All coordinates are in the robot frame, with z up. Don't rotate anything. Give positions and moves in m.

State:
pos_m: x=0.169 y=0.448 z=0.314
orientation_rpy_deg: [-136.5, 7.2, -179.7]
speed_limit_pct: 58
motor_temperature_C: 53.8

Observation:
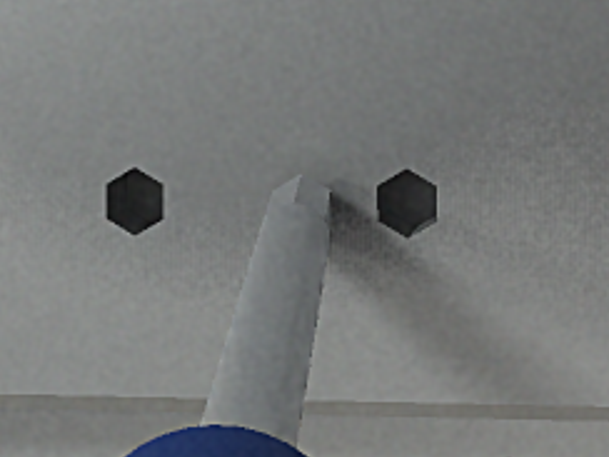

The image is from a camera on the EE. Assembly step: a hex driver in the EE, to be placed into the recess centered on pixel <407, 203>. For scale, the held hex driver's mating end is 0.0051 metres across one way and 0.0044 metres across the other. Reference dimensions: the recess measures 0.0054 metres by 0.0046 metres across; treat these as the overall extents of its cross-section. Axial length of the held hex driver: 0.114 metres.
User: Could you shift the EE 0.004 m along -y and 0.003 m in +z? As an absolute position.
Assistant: x=0.169 y=0.444 z=0.317
